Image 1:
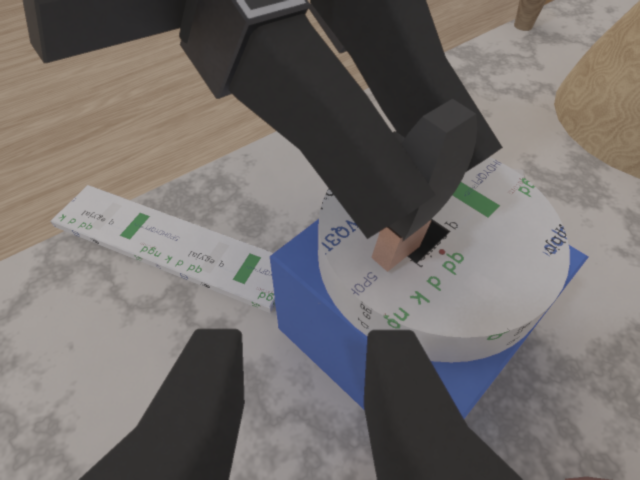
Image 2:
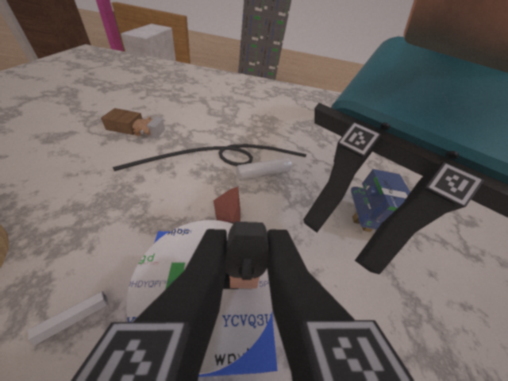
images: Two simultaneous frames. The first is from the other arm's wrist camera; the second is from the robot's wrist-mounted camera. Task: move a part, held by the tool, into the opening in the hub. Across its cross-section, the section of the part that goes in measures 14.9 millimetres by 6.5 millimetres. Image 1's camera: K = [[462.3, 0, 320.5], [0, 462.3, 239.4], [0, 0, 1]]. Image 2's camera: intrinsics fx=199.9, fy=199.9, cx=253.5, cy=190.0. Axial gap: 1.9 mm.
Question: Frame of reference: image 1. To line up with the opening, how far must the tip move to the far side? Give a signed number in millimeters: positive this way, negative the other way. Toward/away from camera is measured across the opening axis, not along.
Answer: 10
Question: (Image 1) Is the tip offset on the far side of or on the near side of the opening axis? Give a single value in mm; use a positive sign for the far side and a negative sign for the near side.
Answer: -10
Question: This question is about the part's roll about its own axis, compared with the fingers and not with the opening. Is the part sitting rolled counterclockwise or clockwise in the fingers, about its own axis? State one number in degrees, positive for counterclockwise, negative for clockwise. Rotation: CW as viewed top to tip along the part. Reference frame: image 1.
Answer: -0.2
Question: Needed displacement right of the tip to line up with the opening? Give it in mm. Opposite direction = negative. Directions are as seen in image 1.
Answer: 7
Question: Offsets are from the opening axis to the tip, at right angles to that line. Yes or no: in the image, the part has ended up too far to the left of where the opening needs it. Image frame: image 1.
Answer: Yes
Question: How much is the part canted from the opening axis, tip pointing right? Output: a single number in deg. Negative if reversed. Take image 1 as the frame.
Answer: -4.9
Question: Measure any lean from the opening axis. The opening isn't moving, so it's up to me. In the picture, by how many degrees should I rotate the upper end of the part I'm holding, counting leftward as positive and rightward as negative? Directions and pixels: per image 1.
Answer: 4.9°
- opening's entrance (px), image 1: (422, 238)
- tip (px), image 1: (395, 253)
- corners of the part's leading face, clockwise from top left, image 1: (372, 258), (402, 235), (417, 247), (387, 272)
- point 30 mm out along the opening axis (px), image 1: (443, 168)
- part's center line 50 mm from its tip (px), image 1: (448, 118)
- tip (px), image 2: (243, 282)
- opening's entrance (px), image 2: (222, 280)
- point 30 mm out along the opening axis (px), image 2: (224, 257)
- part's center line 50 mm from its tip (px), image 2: (249, 229)
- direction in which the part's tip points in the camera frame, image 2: [-0.08, 0.73, 0.68]
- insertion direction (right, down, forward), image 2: [-0.14, 0.68, 0.72]
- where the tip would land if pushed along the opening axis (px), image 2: (243, 283)
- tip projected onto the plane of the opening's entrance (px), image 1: (394, 256)
